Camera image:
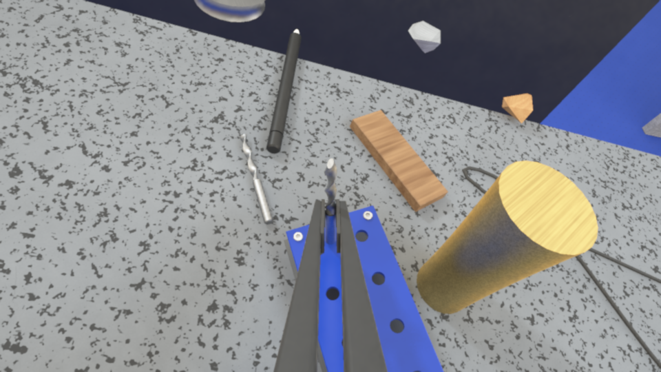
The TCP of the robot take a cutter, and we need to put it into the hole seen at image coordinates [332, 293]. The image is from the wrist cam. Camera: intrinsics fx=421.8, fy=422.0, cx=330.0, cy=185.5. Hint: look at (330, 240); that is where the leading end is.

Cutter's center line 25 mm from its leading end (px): (330, 215)
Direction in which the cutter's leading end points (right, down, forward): [0.00, 0.58, 0.81]
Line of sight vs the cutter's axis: 28°
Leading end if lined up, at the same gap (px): (332, 292)
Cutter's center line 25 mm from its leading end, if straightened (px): (330, 220)
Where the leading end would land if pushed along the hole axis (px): (330, 241)

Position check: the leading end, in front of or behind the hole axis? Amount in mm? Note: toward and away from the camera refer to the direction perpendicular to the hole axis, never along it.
28 mm behind

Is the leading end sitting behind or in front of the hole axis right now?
Behind

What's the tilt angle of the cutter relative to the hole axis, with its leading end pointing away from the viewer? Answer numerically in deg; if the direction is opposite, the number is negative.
-6

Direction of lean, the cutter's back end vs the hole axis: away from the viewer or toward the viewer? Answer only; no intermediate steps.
Away
